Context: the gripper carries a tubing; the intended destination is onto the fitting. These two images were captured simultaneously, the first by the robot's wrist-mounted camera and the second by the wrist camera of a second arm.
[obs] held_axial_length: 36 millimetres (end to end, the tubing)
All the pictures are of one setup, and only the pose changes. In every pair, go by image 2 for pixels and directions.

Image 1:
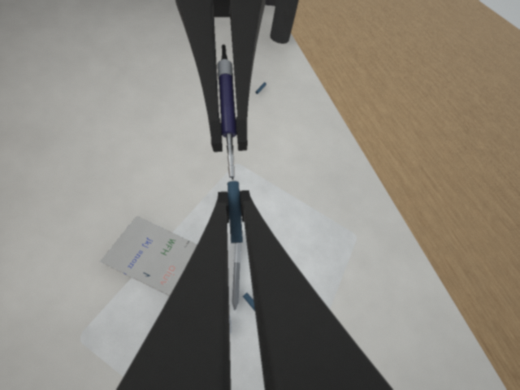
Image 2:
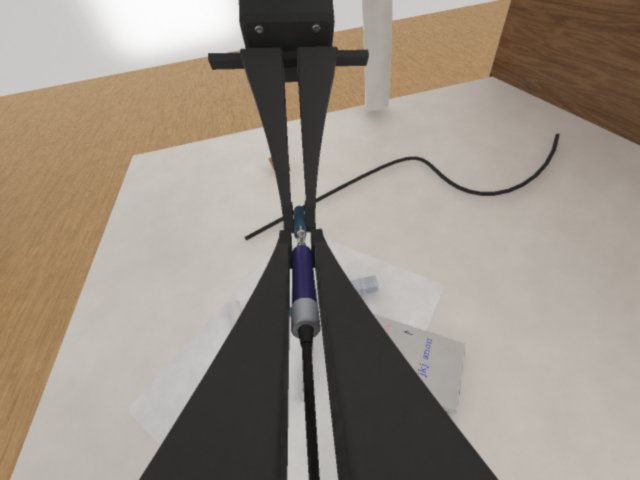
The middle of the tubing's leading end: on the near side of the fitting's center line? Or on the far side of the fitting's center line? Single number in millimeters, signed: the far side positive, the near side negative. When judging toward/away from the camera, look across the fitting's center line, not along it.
4.7
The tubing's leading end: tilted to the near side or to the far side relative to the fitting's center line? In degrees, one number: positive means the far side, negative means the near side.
0
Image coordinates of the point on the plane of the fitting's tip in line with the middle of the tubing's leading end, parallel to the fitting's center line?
[300, 236]

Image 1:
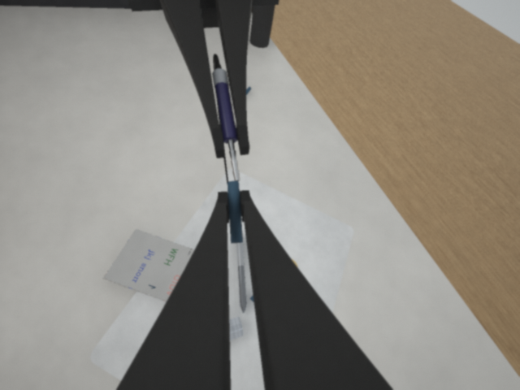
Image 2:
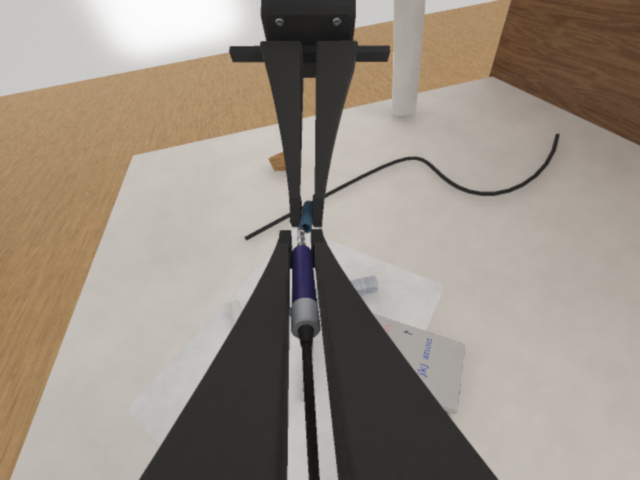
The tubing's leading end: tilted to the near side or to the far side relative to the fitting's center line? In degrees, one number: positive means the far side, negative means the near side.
-1
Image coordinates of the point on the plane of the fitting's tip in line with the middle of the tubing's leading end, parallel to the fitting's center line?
[305, 228]

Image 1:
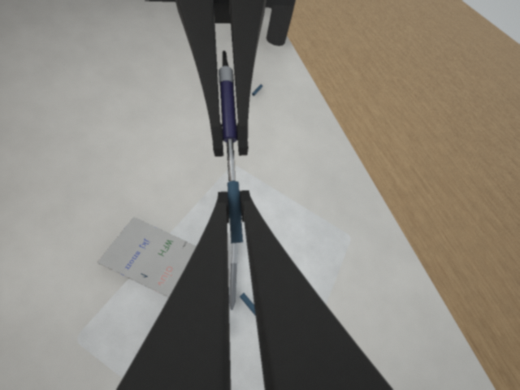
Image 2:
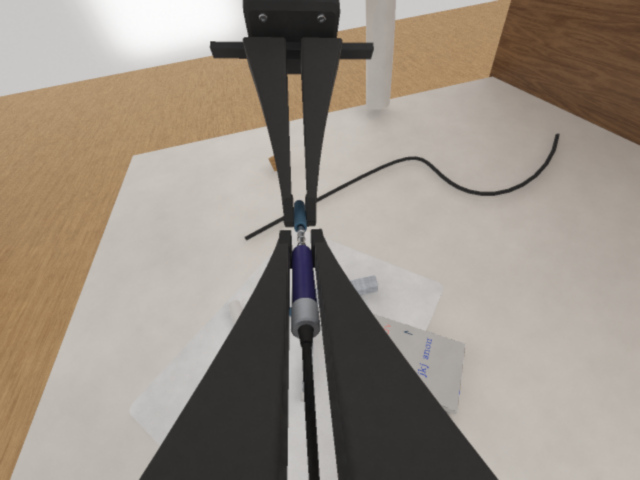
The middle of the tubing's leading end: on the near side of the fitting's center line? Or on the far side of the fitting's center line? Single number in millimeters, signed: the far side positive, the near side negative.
0.0
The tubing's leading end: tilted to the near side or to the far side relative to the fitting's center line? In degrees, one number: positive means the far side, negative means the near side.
0
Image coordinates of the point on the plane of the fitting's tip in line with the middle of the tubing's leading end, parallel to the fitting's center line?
[300, 228]

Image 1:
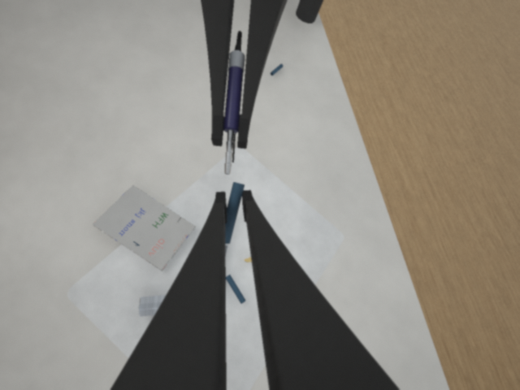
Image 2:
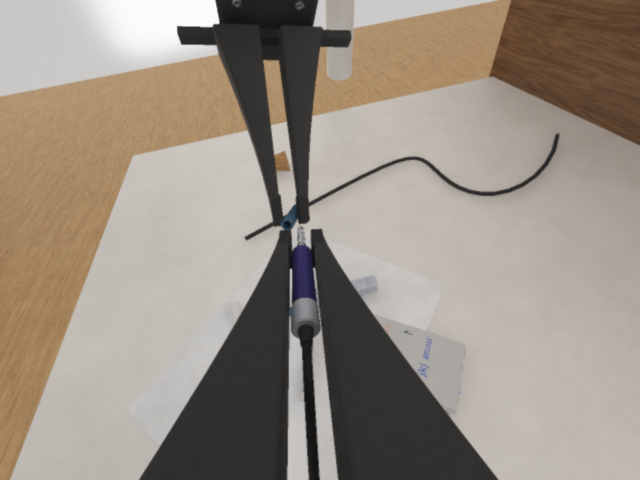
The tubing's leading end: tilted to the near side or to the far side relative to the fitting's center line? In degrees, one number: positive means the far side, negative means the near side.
-7
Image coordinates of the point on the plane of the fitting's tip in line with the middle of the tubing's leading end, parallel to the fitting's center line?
[287, 228]
